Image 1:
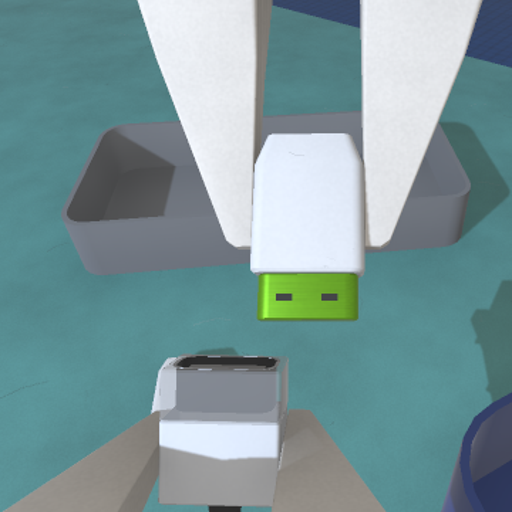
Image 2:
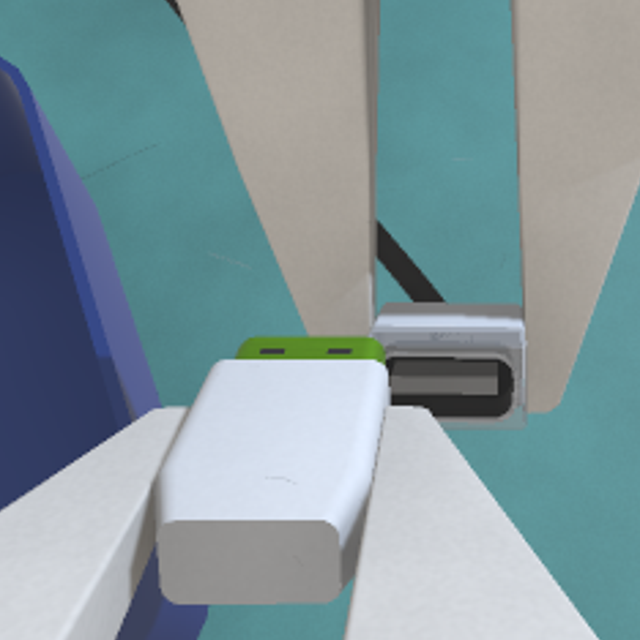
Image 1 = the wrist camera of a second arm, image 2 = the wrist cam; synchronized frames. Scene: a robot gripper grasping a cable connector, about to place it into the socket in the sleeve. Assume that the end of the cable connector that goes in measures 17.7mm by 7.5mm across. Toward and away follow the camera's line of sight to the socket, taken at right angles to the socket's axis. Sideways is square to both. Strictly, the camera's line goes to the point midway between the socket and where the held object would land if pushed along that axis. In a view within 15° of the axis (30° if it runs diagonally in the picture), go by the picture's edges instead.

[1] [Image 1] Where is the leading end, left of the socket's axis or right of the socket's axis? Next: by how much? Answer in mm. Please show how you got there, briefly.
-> Leading end at [308, 320], socket at [227, 362]
Gap along the axis ≈ 9.3 mm
Pushed straight in, it lands at [307, 373]
Its miss has a component of 79.7 px right
Scale that way ≈ 5.56 px/mm
Offset = 79.7 / 5.56 = 14.3 mm
Answer: 14.3 mm right
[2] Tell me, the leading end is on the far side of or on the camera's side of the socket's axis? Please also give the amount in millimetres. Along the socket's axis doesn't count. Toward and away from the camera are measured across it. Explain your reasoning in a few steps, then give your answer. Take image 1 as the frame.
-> Image 1: leading end at [308, 320], socket at [227, 362]
Image 2: leading end at [312, 363], socket at [443, 387]
Let g be the gap along the axis, d the offset away from image 1's camera, and s the offset to the right in image 1
s ≈ 14.3 mm
In image 1 it looks 6.5 mm out along the axis: 0.96 g + 0.26 d - 0.02 s = 6.5
In image 2 it looks -0.3 mm out along the axis: 0.3 g + 0.91 d + 0.3 s = -0.3
Solving: g = 9.3 mm, d = -8.1 mm
Answer: 8.1 mm to the camera's side
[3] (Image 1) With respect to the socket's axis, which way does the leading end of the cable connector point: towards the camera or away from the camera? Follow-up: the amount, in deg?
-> 14 degrees towards
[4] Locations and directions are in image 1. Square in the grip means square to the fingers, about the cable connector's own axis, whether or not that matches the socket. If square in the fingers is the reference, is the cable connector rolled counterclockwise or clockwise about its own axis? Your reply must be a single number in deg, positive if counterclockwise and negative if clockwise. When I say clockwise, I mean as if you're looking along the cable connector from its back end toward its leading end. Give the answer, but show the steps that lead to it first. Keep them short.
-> Across its leading end, its midline runs from [258, 320] to [358, 320]
Square in the fingers, that would run from [258, 320] to [358, 320]
So it's rolled about 0°
Answer: 0
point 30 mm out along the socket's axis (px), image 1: [230, 203]
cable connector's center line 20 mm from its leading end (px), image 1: [309, 211]
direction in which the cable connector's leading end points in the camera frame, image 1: [0.00, 0.97, -0.24]
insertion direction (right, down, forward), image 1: [-0.02, 1.00, 0.00]
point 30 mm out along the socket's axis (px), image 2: [428, 481]
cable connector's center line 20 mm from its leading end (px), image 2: [280, 465]
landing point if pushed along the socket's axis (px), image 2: [325, 342]
